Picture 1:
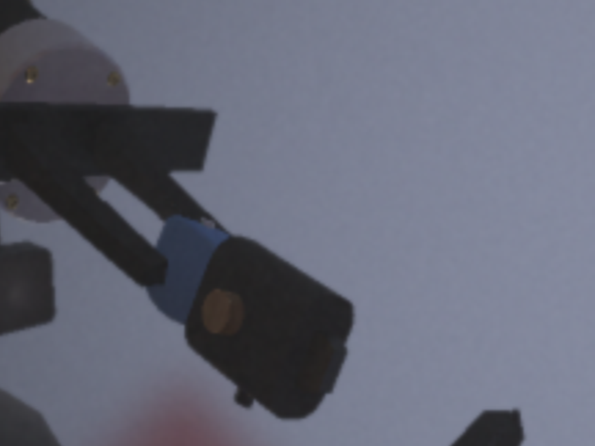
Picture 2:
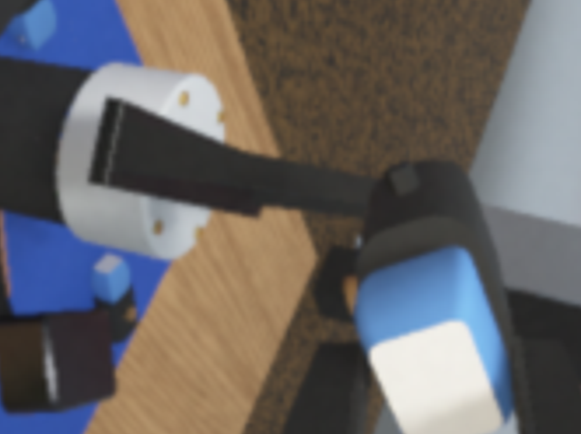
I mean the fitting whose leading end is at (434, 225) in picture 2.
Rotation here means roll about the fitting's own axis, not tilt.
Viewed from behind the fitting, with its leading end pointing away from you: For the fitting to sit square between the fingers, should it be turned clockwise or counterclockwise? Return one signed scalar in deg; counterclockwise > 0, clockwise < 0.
-19.1
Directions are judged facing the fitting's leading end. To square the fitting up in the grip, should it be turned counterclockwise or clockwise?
counterclockwise
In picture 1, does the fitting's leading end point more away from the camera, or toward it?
toward
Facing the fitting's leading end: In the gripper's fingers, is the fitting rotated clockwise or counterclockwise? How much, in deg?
clockwise, 19.1°
